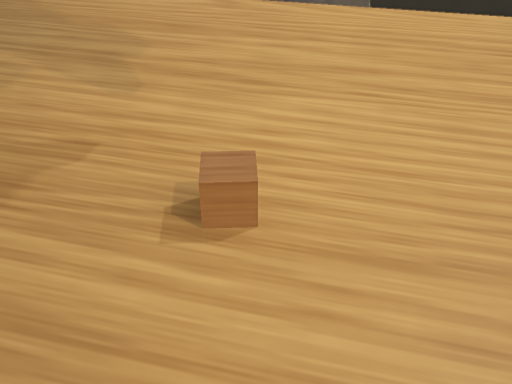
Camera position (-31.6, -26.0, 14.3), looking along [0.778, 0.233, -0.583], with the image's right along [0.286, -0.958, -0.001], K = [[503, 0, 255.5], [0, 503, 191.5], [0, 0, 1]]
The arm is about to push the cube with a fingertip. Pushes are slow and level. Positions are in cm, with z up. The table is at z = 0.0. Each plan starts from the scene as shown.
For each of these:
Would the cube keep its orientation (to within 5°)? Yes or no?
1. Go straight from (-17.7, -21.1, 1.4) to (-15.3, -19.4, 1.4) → No
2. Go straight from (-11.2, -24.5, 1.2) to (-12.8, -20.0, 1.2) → No
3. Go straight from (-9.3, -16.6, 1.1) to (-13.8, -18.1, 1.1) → No
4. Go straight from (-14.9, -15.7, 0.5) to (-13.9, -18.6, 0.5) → No
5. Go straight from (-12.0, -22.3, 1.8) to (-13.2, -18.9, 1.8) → No
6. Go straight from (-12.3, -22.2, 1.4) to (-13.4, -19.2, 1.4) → No
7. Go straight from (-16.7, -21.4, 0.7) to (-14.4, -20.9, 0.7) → No
